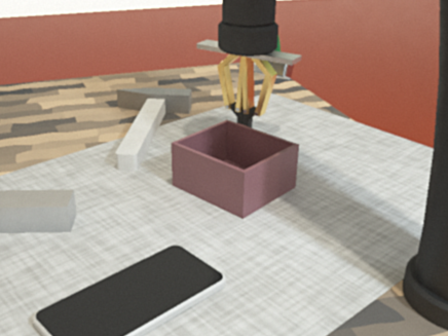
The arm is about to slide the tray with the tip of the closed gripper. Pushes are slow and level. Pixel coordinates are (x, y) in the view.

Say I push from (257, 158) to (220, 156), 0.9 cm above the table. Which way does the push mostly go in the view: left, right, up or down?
left

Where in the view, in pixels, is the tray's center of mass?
(234, 170)

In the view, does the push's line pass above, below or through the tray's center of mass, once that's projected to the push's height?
Above it

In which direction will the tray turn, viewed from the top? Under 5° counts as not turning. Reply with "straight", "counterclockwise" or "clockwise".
counterclockwise
